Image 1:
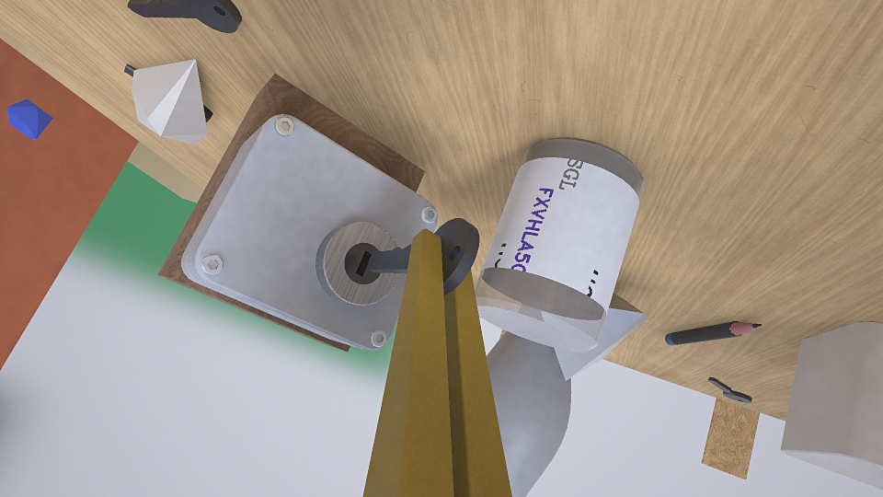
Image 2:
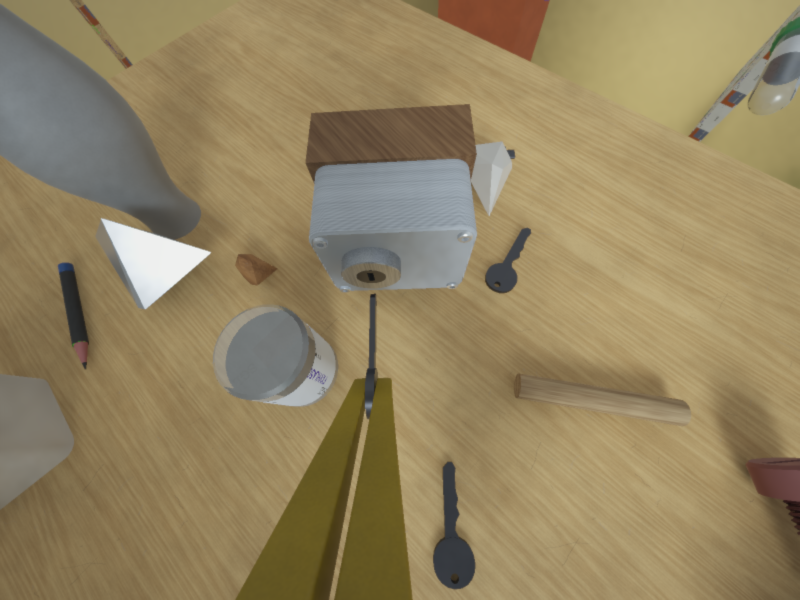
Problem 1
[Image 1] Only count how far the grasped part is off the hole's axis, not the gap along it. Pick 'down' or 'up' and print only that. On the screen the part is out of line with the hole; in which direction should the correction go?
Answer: down
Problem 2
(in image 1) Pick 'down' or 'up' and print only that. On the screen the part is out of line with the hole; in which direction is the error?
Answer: up
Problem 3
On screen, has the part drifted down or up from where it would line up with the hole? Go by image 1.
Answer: Up
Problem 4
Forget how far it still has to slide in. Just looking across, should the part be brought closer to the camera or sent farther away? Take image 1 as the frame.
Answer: farther away
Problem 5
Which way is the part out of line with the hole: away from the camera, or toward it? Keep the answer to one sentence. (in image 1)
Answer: It is out of line toward the camera.
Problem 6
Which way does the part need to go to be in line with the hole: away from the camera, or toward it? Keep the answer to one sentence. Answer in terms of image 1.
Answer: It needs to go away from the camera.
